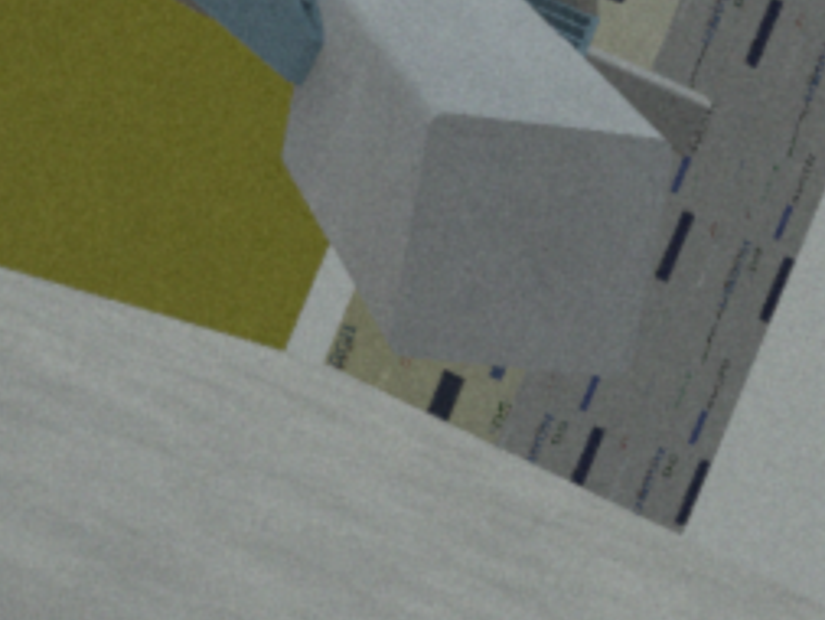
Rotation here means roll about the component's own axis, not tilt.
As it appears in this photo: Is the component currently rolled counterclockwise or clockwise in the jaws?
counterclockwise
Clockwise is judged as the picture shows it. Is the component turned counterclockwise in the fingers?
yes
